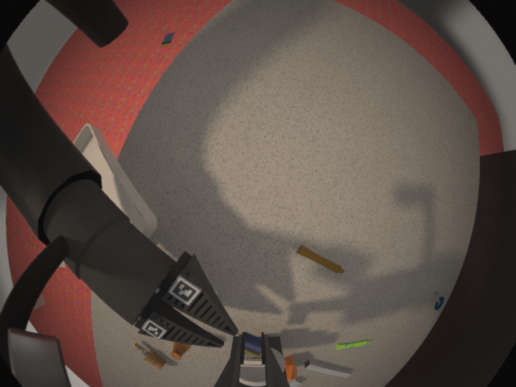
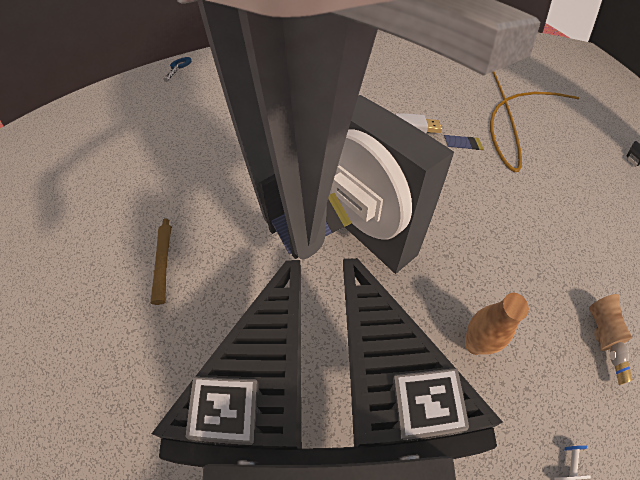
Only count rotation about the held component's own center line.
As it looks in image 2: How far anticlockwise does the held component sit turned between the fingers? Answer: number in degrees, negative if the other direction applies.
-28
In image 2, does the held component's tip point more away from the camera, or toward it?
away
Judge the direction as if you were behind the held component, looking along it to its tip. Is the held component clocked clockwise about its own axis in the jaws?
yes
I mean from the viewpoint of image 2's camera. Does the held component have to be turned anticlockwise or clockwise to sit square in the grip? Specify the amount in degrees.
anticlockwise, 28 degrees
